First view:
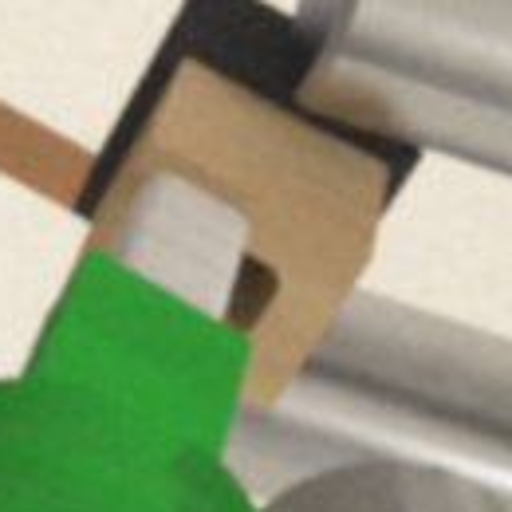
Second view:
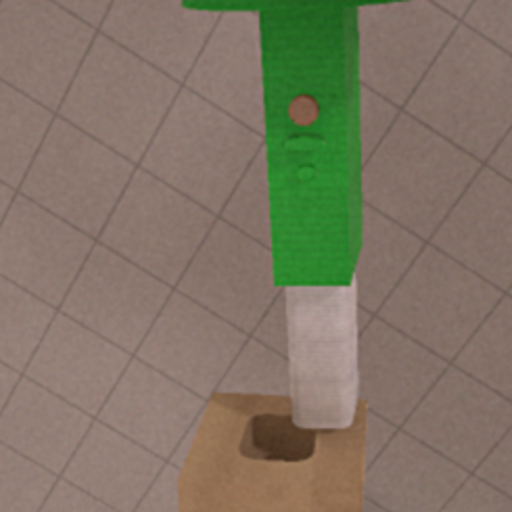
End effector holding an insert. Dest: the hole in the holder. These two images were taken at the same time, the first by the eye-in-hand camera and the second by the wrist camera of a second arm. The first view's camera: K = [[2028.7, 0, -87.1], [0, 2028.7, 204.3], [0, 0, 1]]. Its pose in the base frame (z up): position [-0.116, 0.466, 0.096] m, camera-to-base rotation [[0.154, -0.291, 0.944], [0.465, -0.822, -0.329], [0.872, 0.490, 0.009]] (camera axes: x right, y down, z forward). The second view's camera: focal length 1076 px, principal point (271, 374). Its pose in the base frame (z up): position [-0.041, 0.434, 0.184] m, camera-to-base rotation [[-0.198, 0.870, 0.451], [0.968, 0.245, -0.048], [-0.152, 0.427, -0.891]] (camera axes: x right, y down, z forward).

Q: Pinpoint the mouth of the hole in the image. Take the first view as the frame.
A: (210, 279)
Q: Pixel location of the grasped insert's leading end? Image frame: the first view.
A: (187, 220)
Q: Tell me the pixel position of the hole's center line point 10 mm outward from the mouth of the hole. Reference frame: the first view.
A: (183, 364)
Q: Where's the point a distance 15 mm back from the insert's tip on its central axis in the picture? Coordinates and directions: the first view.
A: (136, 361)
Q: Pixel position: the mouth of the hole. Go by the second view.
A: (279, 436)
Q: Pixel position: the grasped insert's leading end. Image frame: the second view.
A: (326, 409)
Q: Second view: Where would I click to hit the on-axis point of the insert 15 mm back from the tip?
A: (319, 217)
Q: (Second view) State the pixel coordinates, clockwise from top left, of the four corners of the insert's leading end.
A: (302, 390), (359, 392), (351, 430), (290, 428)
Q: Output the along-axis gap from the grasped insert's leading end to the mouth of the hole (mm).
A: 0.9
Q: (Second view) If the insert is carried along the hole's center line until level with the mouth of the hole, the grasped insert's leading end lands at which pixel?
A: (325, 420)
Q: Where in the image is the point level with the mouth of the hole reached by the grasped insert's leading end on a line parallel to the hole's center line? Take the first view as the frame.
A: (189, 213)
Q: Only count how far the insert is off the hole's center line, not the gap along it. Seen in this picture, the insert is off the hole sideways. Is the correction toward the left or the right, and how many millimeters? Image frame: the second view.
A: Toward the left, 3.4 mm
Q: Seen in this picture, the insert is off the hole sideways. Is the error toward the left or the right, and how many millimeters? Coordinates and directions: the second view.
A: Toward the right, 3.4 mm
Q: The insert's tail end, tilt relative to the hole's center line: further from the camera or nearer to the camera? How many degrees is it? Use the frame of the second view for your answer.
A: 0°
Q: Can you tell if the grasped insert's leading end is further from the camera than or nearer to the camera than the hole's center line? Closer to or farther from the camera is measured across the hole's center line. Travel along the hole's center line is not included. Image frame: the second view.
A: Further
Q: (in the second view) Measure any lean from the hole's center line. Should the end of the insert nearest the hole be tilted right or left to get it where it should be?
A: left
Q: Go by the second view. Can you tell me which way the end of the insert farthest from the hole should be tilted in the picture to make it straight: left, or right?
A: Right
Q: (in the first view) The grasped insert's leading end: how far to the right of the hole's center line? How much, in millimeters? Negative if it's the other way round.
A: -2.4
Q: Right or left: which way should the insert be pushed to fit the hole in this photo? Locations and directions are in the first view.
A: It should be pushed to the right.
